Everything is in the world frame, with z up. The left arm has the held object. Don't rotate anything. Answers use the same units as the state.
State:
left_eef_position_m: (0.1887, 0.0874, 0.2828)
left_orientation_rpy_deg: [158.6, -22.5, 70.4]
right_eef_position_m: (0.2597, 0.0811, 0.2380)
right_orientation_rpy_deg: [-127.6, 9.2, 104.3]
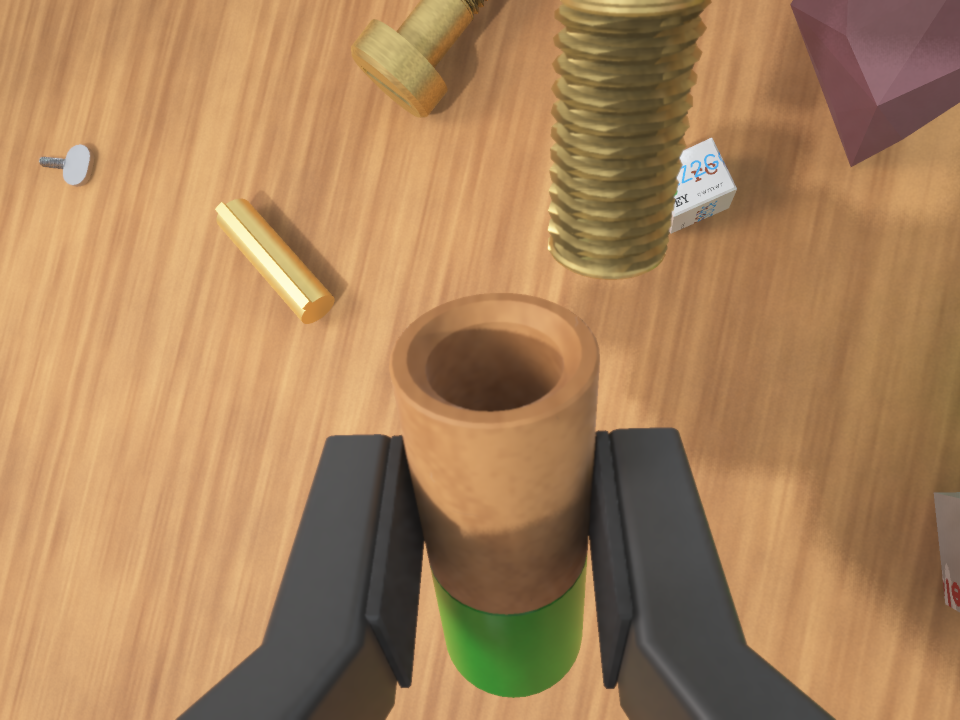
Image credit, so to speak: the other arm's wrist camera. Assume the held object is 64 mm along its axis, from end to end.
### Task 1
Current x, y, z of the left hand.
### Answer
(0.1887, 0.0874, 0.2828)
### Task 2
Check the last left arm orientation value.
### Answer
[158.6, -22.5, 70.4]
